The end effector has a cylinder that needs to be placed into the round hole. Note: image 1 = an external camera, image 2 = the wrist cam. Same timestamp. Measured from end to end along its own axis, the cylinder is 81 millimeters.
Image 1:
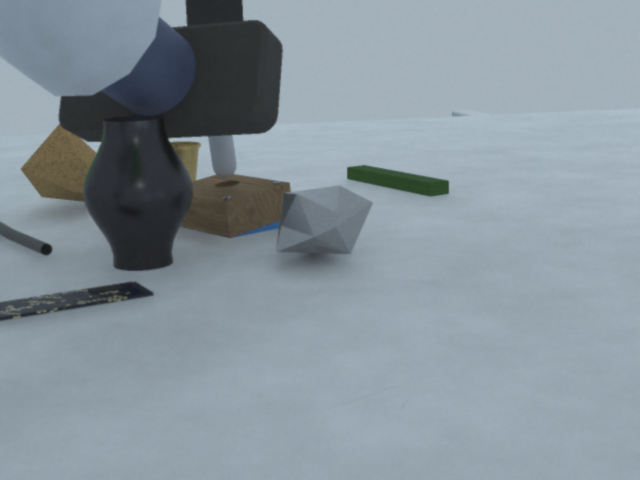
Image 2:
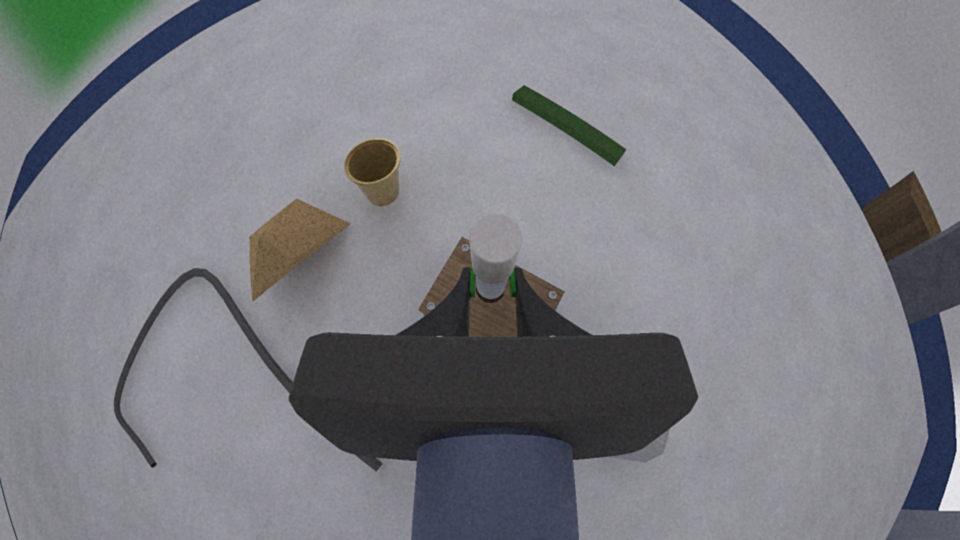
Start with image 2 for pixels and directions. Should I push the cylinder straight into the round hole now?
Yes. It's lined up and straight, so slide it straight in.
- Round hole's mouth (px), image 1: (227, 183)
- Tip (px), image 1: (226, 177)
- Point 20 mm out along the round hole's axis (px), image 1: (222, 152)
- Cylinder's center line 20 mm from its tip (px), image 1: (221, 145)
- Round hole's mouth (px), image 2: (490, 289)
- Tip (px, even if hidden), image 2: (490, 287)
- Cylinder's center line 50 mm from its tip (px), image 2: (493, 262)
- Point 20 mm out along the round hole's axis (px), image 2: (491, 281)
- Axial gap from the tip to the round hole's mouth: 4.2 mm
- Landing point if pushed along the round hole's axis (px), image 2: (490, 288)
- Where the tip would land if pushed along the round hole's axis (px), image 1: (227, 183)
